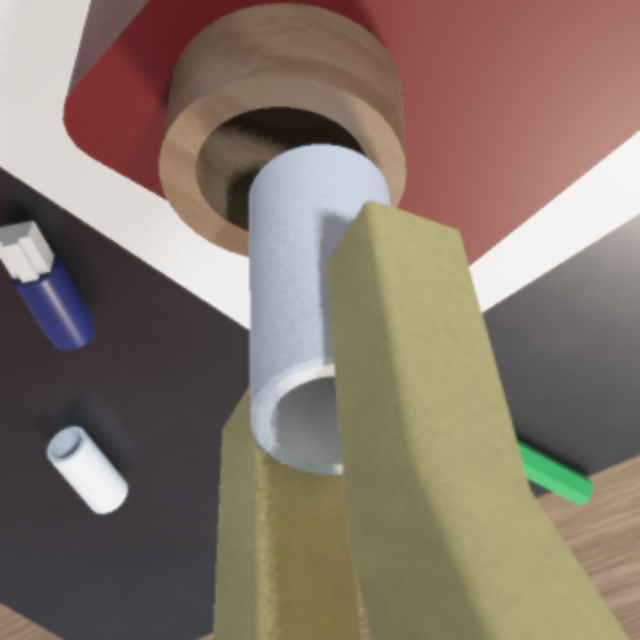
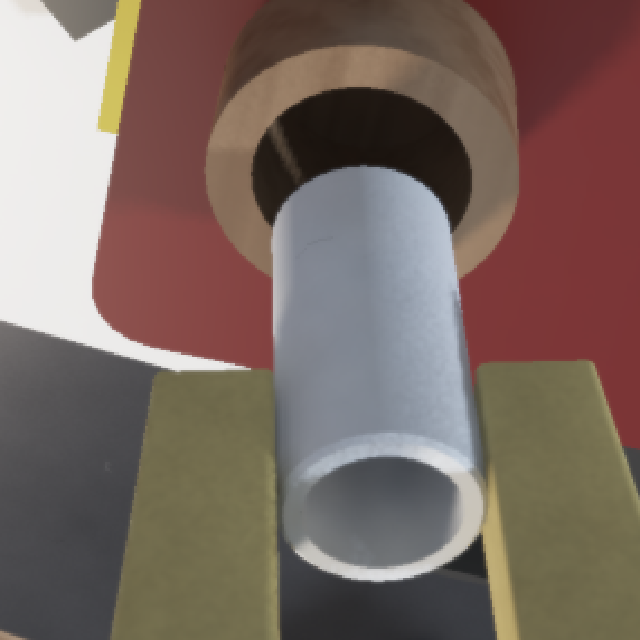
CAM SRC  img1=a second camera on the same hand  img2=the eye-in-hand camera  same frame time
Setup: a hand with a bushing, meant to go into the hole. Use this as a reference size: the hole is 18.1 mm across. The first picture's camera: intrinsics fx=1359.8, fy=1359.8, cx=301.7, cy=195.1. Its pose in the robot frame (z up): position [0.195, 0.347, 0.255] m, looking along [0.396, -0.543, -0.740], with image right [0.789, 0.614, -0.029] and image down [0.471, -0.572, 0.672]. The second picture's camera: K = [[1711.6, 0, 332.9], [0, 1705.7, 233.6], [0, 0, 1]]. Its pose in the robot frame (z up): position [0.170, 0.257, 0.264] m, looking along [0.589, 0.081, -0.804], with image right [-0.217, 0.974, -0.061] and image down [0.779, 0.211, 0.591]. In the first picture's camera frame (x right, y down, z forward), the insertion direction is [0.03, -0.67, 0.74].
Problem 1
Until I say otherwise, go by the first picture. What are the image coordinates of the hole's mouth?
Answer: (282, 174)
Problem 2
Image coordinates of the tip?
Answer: (318, 201)
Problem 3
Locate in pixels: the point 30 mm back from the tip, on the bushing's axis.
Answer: (334, 416)
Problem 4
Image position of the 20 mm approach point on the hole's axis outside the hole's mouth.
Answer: (273, 317)
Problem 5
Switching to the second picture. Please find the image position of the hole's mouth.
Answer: (361, 181)
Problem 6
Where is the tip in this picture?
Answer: (361, 238)
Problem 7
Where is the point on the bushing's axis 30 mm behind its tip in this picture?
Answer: (382, 508)
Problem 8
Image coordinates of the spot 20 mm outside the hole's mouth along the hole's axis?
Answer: (348, 337)
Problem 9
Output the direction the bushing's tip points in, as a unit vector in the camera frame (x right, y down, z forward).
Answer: [-0.04, -0.61, 0.79]
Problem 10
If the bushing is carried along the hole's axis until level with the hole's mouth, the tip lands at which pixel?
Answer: (362, 223)
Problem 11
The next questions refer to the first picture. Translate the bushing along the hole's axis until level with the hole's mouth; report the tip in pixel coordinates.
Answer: (319, 187)
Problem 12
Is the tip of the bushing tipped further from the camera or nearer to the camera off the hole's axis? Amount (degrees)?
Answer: Further, 5 degrees
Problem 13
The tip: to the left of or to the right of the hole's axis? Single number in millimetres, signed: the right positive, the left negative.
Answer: 3.9
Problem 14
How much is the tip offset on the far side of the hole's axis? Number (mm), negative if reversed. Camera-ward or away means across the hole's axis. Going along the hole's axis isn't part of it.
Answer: 1.6
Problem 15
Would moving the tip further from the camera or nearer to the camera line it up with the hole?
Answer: Nearer
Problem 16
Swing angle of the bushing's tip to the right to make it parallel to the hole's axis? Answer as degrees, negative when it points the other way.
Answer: 4
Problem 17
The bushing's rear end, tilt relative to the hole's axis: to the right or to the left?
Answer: Right
